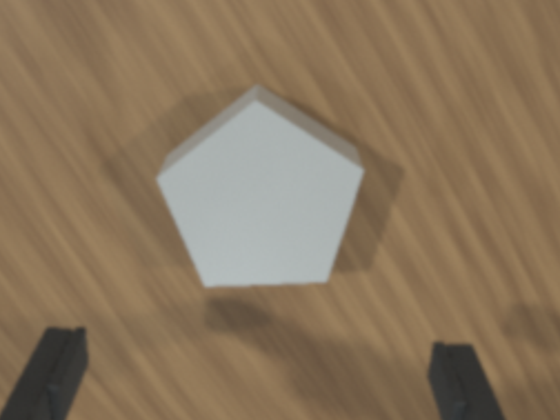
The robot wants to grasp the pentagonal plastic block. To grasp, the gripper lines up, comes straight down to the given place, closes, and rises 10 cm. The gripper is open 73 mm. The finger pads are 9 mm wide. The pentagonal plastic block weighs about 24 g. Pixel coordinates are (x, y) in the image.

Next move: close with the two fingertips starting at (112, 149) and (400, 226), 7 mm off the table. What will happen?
It's held firmly, and lifts cleanly.
